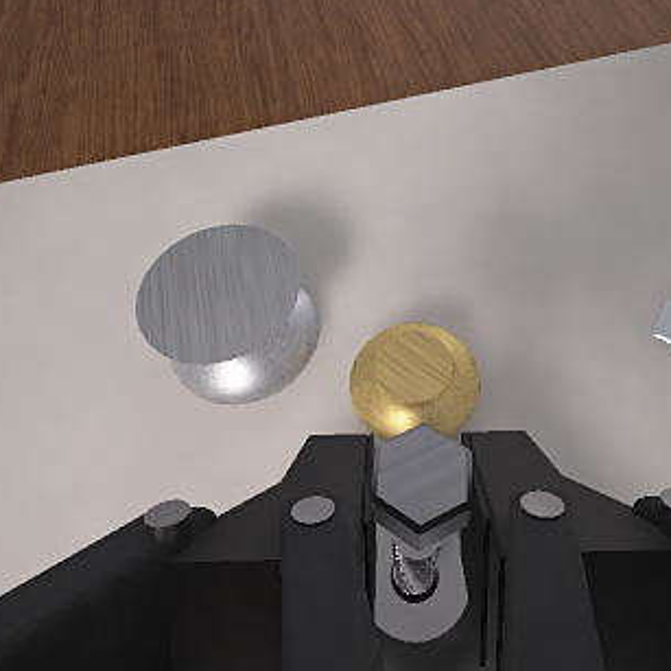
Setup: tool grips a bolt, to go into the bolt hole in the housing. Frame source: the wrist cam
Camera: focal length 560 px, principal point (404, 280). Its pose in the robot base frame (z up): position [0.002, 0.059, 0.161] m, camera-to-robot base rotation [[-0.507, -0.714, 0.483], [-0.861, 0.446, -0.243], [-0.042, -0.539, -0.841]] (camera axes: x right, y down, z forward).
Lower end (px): (414, 572)
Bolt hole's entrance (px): (414, 575)
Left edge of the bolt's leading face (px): (393, 571)
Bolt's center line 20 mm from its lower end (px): (416, 541)
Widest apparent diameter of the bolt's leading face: 44 px
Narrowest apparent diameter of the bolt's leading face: 40 px
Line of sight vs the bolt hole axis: 5°
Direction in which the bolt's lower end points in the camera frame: [-0.01, 0.65, 0.76]

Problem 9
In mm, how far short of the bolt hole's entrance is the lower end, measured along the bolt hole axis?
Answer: Unclear when looking along the axis: about 0 to 11 mm. A side view would settle it.
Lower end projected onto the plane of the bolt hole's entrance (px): (414, 574)

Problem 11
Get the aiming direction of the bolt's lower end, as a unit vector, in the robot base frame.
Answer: [-0.09, 0.11, -0.99]

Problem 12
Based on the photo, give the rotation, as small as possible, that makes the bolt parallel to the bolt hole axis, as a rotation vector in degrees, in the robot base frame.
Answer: [-6, -5, 0]

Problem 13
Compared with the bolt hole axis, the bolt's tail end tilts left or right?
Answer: Right

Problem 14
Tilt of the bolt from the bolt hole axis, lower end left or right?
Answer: Left

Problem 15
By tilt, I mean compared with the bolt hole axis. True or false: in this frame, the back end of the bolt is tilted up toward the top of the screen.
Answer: True

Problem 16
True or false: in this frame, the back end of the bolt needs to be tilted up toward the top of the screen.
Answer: False

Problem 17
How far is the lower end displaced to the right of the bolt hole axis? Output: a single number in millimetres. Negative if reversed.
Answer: 0.0
